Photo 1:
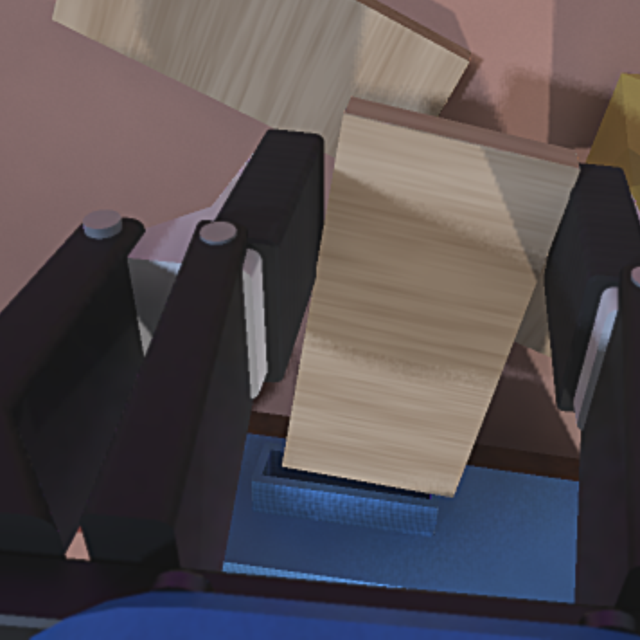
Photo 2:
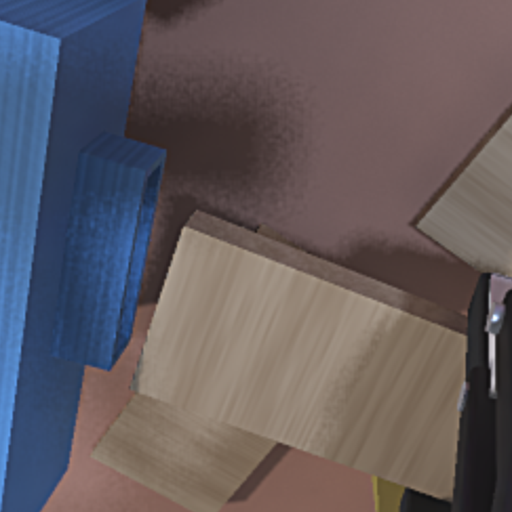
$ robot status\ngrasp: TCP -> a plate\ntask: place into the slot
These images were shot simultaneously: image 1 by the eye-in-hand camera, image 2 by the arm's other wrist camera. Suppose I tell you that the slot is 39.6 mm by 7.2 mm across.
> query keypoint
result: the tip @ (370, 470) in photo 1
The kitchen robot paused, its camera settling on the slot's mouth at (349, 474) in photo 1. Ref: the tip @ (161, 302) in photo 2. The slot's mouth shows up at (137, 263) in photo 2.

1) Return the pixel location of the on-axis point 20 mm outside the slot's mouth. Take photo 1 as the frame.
(354, 416)
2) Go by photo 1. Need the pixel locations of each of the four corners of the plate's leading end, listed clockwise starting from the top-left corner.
(288, 442), (454, 473), (452, 498), (281, 466)
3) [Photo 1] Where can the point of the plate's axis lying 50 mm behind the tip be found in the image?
(415, 308)
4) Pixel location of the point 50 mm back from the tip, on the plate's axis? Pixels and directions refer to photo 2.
(409, 394)
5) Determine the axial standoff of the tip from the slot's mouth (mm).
6.2 mm
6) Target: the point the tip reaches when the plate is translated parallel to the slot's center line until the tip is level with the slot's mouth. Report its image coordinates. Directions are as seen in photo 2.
(127, 292)
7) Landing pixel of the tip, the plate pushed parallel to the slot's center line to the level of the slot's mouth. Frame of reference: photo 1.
(368, 487)
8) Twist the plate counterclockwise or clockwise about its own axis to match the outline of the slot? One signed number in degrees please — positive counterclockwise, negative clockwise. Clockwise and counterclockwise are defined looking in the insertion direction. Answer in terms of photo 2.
-2
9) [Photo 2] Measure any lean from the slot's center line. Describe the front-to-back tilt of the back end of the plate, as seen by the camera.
Leaning away from the camera
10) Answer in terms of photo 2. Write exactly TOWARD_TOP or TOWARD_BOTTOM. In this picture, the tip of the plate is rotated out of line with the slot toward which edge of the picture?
TOWARD_TOP
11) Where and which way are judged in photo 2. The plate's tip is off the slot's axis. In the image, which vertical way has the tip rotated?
Up
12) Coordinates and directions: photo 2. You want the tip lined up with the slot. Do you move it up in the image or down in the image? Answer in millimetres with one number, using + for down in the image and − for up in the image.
-5.7
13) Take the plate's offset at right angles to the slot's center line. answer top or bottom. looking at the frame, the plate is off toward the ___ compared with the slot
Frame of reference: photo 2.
bottom
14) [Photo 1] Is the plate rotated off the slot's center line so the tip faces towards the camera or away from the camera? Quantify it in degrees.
away, 1°
